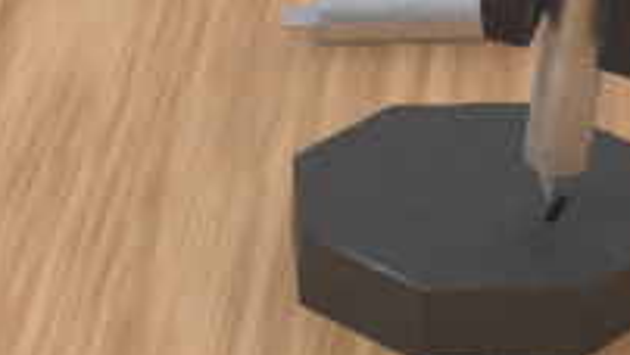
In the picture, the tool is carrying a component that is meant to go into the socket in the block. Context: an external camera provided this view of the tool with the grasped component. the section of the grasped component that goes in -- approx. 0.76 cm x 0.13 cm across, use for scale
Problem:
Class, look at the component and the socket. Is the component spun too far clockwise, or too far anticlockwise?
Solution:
anticlockwise
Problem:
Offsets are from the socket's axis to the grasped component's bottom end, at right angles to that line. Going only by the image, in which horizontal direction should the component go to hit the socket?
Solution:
Rightward
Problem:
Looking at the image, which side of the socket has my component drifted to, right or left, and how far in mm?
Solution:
Left, 1.4 mm
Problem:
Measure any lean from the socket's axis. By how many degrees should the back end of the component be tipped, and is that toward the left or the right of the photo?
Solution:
4°, toward the left.
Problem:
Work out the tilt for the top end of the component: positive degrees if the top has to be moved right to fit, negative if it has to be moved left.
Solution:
-4°
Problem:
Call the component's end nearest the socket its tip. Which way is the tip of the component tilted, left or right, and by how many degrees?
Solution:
Left, 4 degrees
